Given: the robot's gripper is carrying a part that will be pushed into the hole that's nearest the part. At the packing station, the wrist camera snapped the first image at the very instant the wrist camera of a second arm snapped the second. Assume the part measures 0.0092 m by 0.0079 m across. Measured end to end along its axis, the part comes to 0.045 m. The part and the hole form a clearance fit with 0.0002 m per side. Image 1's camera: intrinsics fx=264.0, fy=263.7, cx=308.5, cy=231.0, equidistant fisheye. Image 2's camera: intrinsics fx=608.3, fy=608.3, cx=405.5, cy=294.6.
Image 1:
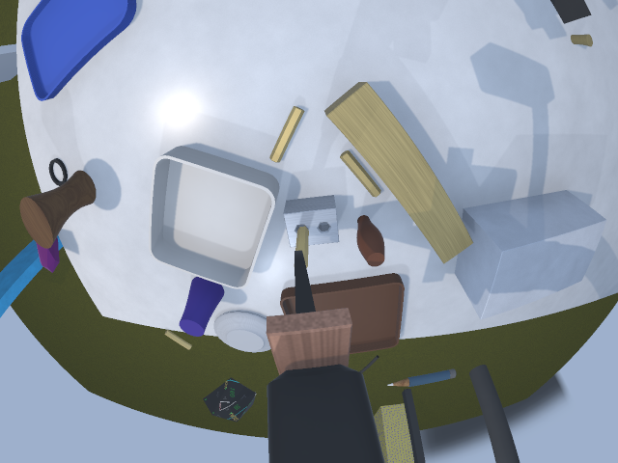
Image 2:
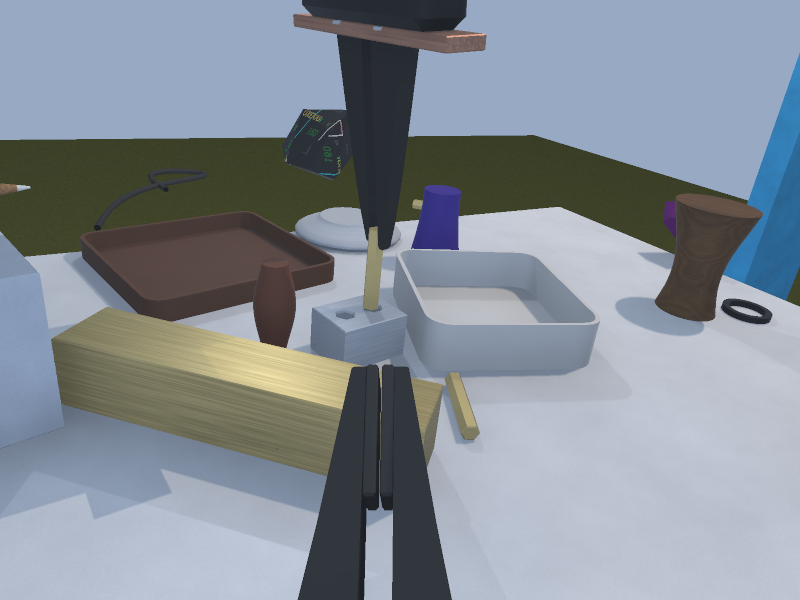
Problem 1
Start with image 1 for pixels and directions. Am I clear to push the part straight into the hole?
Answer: Not yet. Roll the part 4 deg counterclockwise, as seen from its back end. Move the part 1.3 mm left. Then push it straight in.
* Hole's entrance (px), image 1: (301, 230)
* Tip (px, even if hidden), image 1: (303, 230)
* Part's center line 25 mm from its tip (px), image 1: (302, 248)
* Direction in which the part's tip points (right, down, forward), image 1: [0.01, -0.53, 0.85]
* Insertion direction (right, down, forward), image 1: [0.01, -0.53, 0.85]
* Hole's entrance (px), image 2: (372, 307)
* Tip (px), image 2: (370, 307)
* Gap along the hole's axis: 0.2 mm
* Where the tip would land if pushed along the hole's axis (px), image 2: (370, 307)
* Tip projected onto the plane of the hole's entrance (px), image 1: (303, 230)

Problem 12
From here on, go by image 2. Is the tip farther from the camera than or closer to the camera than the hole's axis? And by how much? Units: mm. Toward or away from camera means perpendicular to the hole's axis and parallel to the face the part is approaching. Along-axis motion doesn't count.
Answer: Closer, 0.4 mm

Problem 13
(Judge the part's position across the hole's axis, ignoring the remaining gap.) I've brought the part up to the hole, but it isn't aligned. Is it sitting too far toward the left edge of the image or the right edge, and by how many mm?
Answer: The left edge, 1.2 mm

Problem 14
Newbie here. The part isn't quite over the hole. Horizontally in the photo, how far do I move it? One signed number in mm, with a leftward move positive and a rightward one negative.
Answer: -1.2 mm
